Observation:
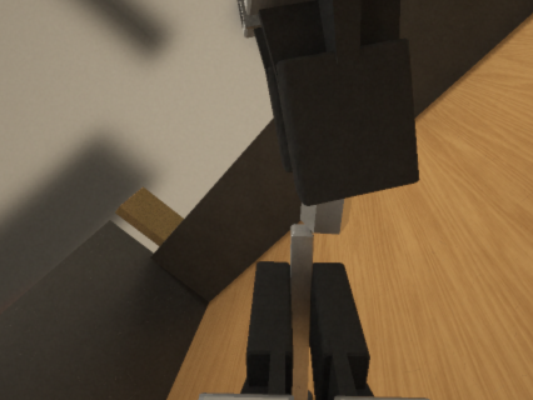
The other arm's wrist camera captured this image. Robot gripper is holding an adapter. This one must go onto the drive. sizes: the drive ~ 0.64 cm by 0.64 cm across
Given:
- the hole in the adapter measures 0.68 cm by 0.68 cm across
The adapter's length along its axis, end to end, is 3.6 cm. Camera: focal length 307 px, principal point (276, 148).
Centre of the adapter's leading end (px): (324, 221)
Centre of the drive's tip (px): (302, 227)
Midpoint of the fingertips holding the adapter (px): (338, 171)
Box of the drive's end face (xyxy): [292, 223, 312, 232]
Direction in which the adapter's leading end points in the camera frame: [-0.04, 0.93, 0.37]
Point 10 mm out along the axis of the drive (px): (303, 195)
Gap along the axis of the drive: 2.0 mm
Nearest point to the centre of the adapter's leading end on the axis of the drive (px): (302, 221)
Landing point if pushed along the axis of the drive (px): (323, 227)
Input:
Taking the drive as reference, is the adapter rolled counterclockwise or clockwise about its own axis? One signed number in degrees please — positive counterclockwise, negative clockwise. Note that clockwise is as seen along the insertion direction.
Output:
-1.3
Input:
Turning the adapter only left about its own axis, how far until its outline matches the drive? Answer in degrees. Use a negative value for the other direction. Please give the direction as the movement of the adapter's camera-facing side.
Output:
-1.3
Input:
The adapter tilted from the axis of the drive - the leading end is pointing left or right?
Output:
Left
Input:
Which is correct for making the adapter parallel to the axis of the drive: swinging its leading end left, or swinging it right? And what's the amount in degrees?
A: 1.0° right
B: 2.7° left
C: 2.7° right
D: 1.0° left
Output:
C
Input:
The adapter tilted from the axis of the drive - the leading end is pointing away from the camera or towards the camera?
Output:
Away
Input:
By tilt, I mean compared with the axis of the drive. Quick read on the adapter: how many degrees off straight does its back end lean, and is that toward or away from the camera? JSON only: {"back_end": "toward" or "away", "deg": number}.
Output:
{"back_end": "toward", "deg": 7.9}
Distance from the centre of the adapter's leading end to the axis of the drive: 6.4 mm
